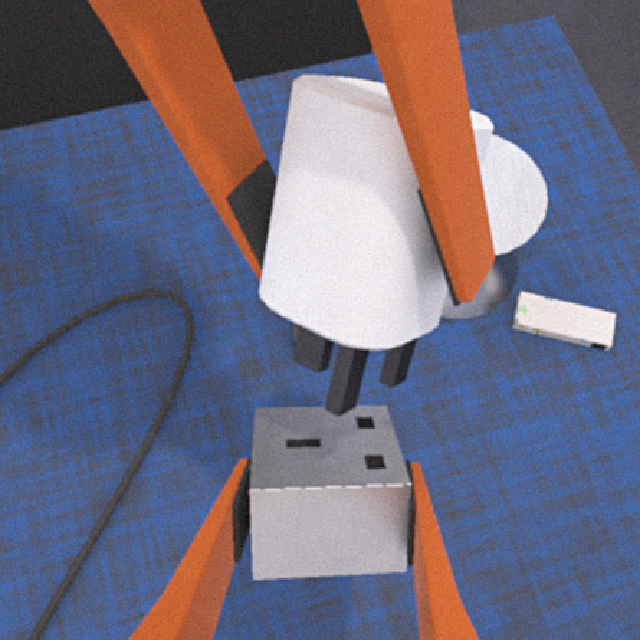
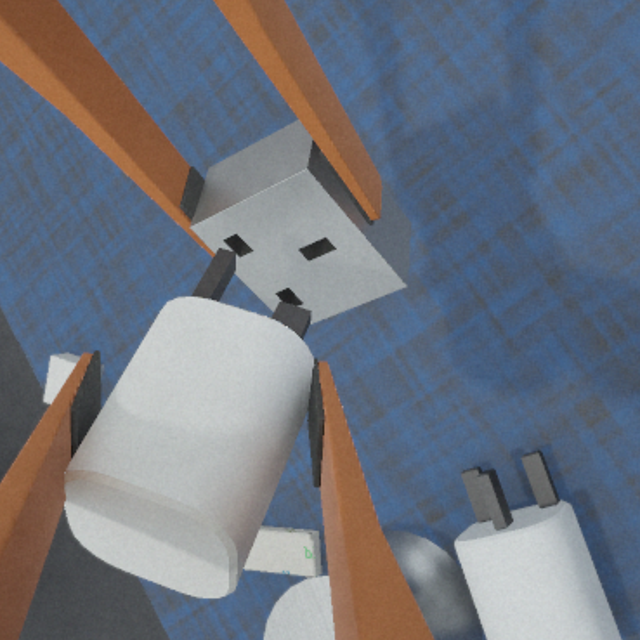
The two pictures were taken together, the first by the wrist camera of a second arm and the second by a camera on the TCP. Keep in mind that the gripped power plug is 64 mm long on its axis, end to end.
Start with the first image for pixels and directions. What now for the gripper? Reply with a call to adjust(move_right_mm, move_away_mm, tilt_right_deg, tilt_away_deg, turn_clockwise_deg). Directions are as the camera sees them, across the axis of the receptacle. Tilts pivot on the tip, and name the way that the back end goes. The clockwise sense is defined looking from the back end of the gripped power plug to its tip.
adjust(-0.2, 6.8, -11, 5, -40)
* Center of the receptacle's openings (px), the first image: (333, 442)
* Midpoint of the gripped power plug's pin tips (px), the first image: (334, 378)
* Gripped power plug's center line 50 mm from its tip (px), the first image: (381, 169)
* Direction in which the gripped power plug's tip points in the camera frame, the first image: [-0.22, 0.87, 0.45]
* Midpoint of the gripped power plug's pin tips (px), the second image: (265, 301)
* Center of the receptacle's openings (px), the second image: (293, 259)
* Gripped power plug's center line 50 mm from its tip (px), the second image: (177, 478)
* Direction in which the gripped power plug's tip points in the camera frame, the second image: [0.34, -0.66, 0.67]
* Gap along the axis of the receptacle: 20.5 mm
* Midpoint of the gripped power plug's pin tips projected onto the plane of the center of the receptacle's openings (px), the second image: (278, 242)
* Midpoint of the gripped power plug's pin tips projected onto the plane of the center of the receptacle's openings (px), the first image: (333, 455)
